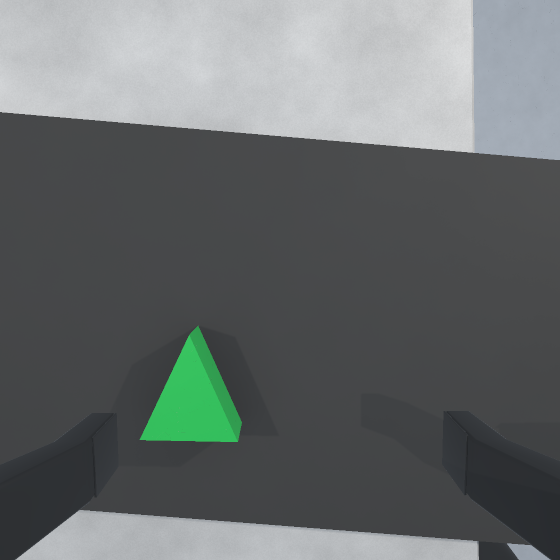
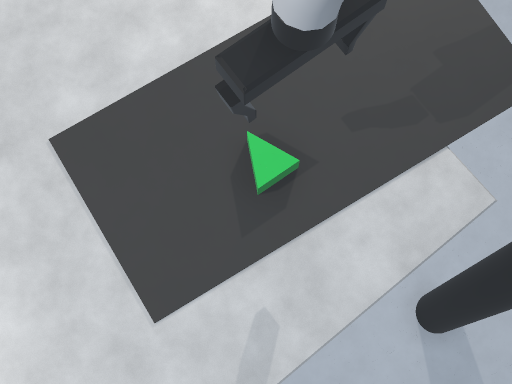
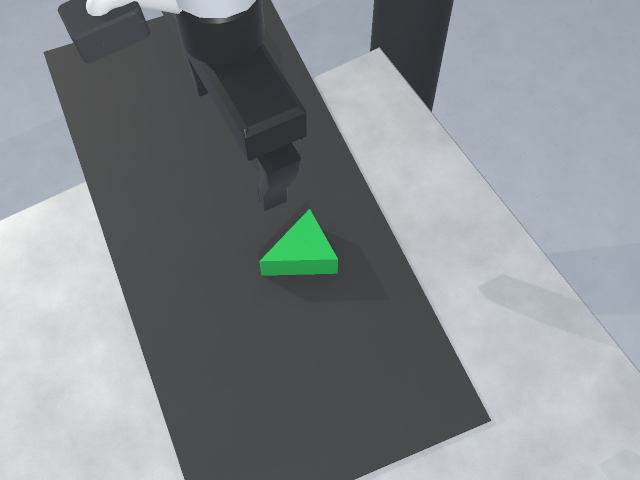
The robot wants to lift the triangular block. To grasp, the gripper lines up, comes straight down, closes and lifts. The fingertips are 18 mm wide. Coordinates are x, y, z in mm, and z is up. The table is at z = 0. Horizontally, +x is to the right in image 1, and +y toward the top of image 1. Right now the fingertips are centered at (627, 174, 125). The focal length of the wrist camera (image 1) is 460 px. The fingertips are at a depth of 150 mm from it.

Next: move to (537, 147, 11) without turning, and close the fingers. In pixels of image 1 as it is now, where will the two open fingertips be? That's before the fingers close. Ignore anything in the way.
(31, 400) and (215, 399)

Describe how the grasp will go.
A finger hits the triangular block on the way in.

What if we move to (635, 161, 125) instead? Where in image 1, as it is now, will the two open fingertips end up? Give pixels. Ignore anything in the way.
(142, 479) and (465, 477)

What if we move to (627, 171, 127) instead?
(115, 452) and (444, 450)

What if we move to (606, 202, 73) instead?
(107, 326) and (352, 324)

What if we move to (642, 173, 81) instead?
(189, 396) and (440, 395)

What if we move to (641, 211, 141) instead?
(140, 341) and (512, 339)

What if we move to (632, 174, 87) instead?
(161, 399) and (421, 398)
